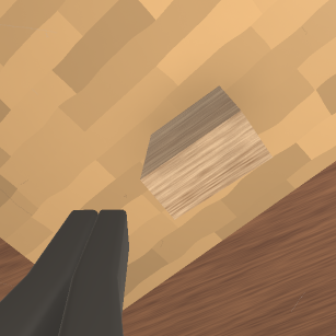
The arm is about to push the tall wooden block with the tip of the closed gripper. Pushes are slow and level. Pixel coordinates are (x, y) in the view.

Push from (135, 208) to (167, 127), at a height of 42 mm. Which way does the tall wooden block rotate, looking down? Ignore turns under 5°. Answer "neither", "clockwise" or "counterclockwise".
clockwise
